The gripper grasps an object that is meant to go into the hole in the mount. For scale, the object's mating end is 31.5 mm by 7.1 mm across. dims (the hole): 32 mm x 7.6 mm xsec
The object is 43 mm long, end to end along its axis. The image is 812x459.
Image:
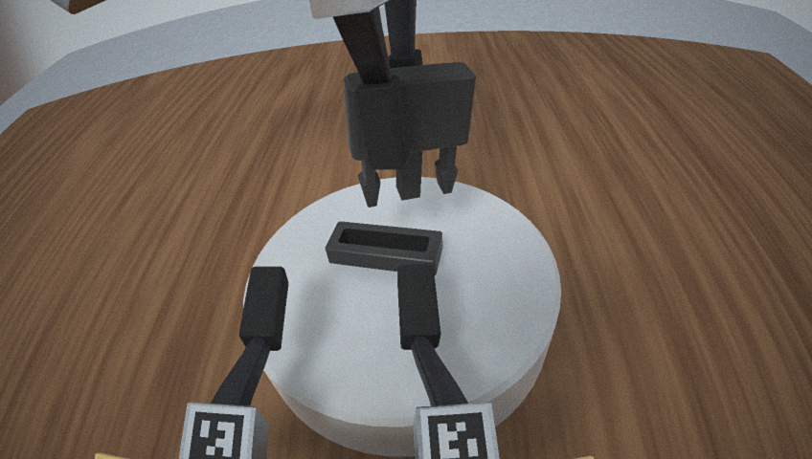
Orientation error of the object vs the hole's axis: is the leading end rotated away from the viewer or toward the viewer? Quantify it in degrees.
away, 4°
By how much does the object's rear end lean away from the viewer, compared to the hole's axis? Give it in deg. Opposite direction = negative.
-4
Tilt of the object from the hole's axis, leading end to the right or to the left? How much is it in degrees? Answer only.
left, 5°
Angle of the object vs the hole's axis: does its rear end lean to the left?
no
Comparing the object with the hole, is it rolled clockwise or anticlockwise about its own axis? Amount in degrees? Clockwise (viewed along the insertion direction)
anticlockwise, 28°
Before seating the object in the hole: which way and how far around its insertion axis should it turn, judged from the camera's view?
clockwise 28°
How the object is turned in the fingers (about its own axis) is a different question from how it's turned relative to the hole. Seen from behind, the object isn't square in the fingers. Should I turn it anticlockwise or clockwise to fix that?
clockwise
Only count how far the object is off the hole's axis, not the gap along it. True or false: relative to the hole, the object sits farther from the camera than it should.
True
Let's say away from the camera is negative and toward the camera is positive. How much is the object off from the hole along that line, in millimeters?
-1.6 mm
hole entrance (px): (383,239)
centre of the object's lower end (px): (408,193)
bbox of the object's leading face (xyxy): [363, 179, 452, 207]
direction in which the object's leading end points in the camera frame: [-0.01, 0.69, 0.73]
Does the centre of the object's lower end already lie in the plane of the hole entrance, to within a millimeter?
no
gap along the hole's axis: 18.0 mm
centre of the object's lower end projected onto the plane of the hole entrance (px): (411,232)
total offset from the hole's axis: 10.4 mm
